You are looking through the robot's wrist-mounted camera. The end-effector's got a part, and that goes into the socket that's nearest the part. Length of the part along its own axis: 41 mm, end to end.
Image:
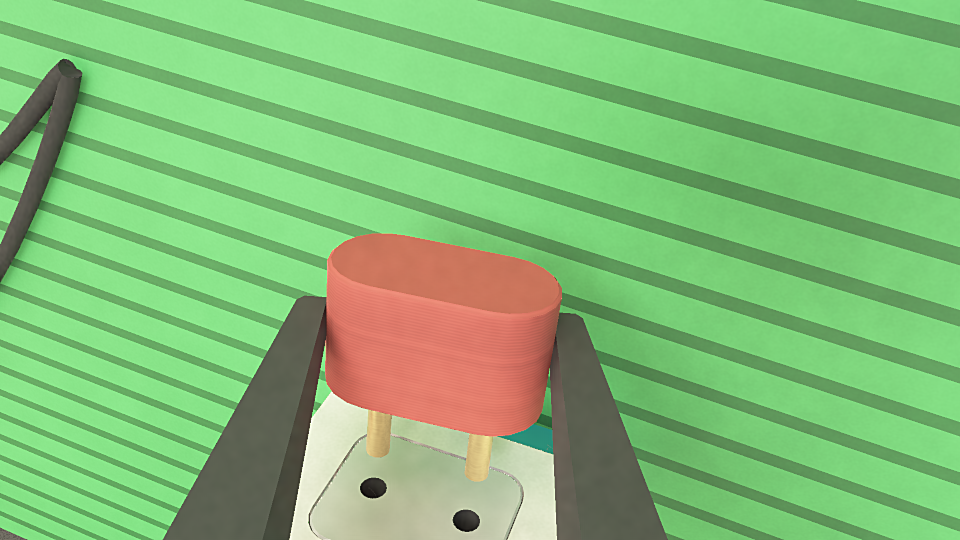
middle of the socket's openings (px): [419, 504]
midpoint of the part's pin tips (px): [426, 463]
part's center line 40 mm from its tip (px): [444, 276]
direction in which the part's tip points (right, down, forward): [-0.10, 0.87, 0.48]
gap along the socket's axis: 8 mm
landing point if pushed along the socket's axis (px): [424, 493]
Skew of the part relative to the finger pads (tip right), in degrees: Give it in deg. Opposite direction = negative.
-1
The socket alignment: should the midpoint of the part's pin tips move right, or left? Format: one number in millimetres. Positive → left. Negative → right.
+1
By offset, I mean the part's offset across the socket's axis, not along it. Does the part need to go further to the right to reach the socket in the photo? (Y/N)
N
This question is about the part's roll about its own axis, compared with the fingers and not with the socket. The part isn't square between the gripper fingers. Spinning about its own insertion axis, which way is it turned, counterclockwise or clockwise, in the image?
clockwise
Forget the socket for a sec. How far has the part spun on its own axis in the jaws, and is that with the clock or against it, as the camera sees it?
13 degrees with the clock
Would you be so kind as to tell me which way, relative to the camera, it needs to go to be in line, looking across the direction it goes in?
Toward the camera
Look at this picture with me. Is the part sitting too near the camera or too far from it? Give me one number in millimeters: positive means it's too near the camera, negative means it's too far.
-3 mm
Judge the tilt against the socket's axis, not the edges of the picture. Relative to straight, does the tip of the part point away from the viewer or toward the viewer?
toward
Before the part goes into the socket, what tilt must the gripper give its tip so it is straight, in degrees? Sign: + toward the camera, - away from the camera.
-6°
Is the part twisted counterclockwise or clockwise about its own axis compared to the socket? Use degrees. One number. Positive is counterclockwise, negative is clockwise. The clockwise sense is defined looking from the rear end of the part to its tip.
+6
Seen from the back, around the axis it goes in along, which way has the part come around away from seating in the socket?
Counterclockwise
